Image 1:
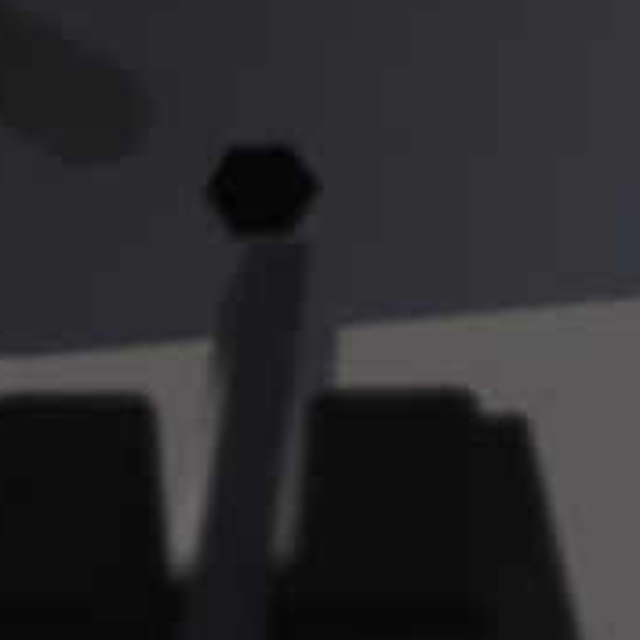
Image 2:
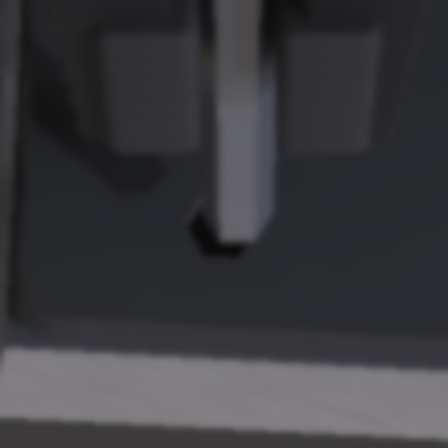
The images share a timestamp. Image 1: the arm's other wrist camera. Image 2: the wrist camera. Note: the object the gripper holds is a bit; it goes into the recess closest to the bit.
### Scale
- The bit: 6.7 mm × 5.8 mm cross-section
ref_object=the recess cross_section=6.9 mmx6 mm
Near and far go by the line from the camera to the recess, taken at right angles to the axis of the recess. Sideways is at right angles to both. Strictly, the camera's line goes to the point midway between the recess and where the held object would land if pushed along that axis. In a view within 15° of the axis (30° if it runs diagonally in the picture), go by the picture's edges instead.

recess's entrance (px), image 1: [259, 191]
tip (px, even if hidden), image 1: [283, 287]
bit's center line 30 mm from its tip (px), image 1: [245, 563]
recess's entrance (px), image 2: [220, 226]
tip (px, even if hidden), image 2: [237, 215]
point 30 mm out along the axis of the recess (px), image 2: [275, 126]
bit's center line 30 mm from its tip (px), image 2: [237, 47]
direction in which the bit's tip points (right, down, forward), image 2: [0.00, 0.44, 0.90]
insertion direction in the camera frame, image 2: [-0.17, 0.26, 0.95]
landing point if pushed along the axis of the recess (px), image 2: [223, 239]
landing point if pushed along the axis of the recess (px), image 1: [266, 209]
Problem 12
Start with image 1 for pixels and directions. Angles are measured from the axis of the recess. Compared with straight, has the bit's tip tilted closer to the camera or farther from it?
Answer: Farther from the camera.
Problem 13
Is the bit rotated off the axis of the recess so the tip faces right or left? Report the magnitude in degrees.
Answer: right, 8.2°
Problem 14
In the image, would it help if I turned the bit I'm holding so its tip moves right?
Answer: No
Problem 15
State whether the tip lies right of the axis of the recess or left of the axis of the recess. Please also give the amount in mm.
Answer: right, 0.2 mm
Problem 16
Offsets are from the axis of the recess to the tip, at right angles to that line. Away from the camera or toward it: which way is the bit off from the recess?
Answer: away
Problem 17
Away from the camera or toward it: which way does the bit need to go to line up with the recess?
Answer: toward
